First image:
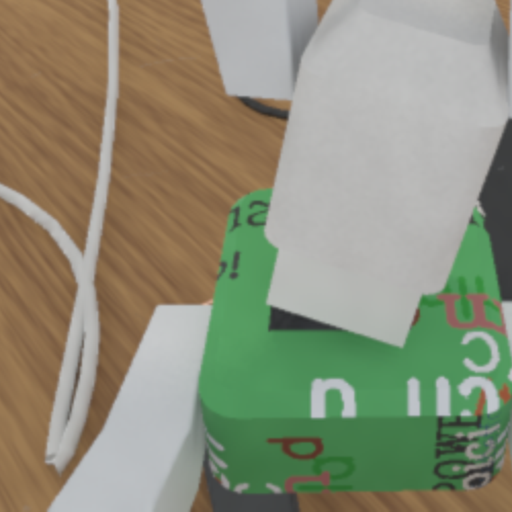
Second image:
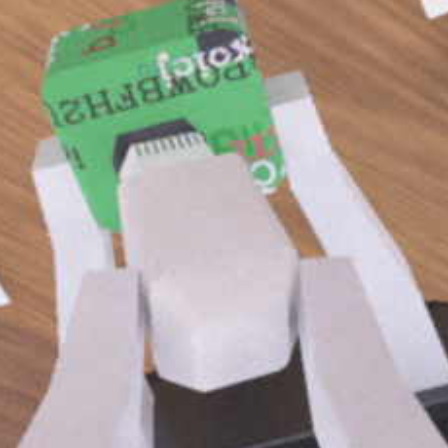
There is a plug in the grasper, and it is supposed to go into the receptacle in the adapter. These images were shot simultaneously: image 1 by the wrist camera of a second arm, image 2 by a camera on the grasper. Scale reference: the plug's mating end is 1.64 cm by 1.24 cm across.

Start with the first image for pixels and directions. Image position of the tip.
(345, 287)
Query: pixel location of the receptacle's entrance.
(340, 287)
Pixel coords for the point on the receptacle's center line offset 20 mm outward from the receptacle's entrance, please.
(338, 162)
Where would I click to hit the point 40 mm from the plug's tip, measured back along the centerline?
(428, 5)
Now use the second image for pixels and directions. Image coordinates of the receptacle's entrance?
(160, 155)
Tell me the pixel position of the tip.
(167, 168)
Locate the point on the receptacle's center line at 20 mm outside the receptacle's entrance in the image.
(164, 238)
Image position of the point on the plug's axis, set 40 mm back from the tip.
(241, 345)
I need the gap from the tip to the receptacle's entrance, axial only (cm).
0.18 cm
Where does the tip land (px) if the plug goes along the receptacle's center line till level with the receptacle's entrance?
(166, 161)
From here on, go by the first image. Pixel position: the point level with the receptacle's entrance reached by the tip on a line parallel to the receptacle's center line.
(345, 298)
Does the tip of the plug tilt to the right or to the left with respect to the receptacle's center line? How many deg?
Left, 12°
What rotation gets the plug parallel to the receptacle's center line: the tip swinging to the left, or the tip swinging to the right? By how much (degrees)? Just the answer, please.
Right, 12°
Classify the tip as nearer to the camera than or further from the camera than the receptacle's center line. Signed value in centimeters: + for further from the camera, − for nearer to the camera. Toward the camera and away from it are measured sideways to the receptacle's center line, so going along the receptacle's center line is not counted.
-0.17
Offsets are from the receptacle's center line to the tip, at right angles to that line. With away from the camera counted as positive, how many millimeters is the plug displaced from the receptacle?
-1.7 mm
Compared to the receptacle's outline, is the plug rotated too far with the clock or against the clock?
with
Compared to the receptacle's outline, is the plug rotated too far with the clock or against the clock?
with
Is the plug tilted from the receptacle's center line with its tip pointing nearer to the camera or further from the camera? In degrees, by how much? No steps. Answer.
0°
